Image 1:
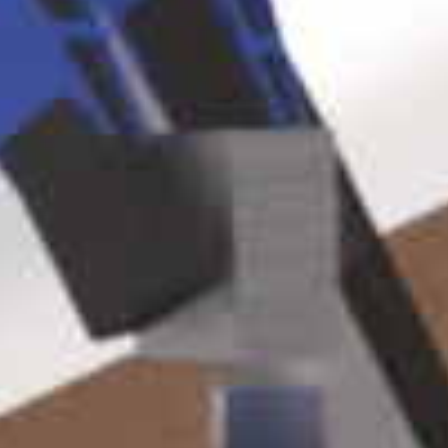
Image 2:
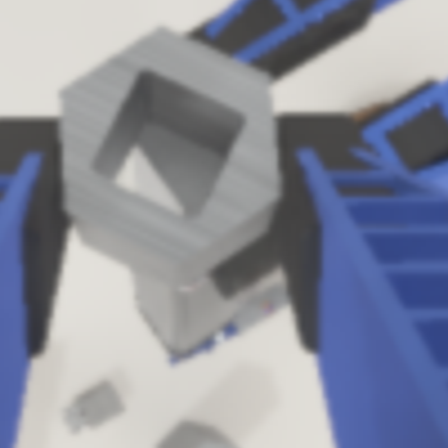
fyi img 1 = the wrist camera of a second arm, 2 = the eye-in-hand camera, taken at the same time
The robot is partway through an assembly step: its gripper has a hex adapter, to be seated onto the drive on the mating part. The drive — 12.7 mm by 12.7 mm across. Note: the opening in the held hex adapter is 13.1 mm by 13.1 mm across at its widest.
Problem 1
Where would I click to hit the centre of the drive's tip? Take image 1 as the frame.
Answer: (269, 377)
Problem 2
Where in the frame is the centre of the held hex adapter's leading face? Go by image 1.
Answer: (237, 347)
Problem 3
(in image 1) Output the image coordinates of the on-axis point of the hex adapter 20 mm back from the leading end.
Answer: (230, 175)
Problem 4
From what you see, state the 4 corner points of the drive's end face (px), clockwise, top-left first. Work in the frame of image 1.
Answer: (212, 367), (318, 365), (330, 387), (215, 389)
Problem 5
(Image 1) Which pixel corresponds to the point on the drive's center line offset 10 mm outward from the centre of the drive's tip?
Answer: (269, 290)
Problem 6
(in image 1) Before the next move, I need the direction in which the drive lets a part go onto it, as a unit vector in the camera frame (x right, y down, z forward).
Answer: [0.00, 0.96, 0.29]
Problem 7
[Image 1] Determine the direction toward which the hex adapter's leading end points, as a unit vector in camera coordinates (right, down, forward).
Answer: [0.03, 0.96, 0.27]
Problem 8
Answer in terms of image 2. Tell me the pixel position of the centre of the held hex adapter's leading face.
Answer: (170, 186)
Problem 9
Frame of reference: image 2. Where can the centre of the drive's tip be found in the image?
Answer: (194, 143)
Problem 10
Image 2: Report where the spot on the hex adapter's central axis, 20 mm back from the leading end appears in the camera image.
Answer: (169, 152)
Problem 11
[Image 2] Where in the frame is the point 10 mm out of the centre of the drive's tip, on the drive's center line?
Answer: (195, 121)
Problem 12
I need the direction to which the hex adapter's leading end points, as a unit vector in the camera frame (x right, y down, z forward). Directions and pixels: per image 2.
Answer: [0.00, 0.20, 0.98]
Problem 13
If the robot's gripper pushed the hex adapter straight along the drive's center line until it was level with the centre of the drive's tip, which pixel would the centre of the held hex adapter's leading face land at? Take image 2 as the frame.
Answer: (170, 190)
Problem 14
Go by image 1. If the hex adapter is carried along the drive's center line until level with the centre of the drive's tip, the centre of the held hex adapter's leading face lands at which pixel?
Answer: (237, 366)
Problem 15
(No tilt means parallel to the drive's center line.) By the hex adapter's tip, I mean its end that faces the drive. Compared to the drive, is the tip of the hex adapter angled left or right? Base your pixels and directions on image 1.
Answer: Right.
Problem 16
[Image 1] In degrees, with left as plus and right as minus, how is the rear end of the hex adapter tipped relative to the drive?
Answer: +2°
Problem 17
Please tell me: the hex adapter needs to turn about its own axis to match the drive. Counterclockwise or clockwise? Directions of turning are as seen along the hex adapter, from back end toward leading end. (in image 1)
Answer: Clockwise
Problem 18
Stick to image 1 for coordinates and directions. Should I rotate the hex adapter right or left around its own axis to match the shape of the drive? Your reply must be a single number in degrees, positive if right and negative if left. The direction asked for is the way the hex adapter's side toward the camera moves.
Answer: -28
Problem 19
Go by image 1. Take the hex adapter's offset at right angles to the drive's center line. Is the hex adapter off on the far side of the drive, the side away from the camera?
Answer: Yes
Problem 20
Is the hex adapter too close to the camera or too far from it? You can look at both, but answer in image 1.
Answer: Too far
